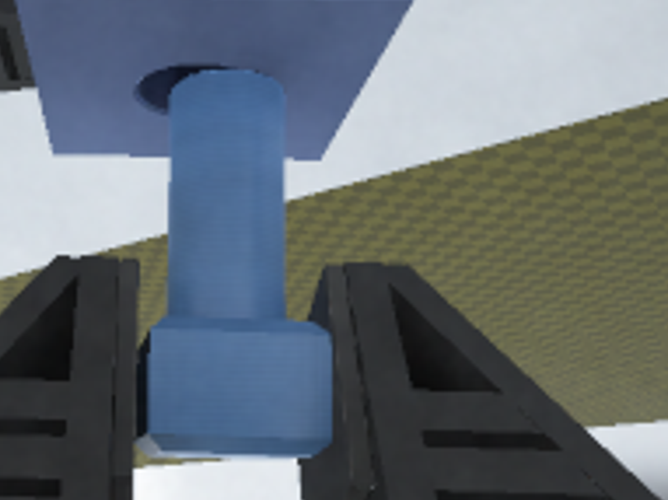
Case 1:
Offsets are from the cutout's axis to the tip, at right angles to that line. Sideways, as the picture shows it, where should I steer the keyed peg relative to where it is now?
Further left
